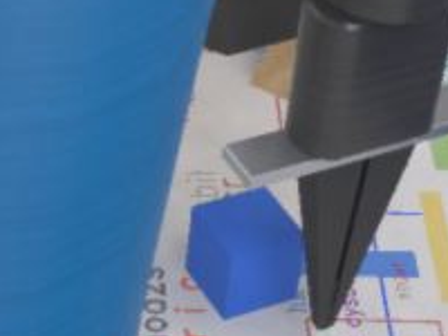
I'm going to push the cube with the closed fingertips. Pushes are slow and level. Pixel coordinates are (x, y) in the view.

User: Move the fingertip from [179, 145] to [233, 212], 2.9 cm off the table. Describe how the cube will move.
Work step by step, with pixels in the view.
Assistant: In the view, it goes mostly down.
The center of mass is at [244, 252]. Projected to the push's height, it's at [247, 231].
The push's line passes through the center of mass.
Pushing down, through the center of mass, slides it with almost no turn.
Answer: It slides along with almost no turn.
